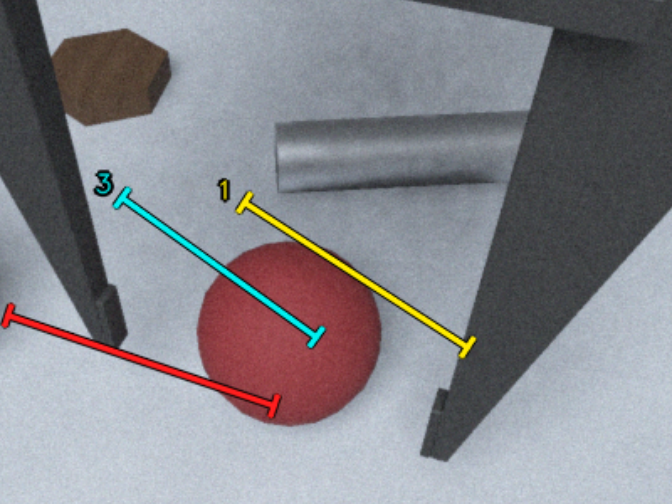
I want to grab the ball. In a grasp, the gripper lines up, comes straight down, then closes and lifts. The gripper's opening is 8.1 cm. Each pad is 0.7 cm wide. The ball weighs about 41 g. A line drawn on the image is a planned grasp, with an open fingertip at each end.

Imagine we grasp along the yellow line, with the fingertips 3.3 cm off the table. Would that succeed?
No
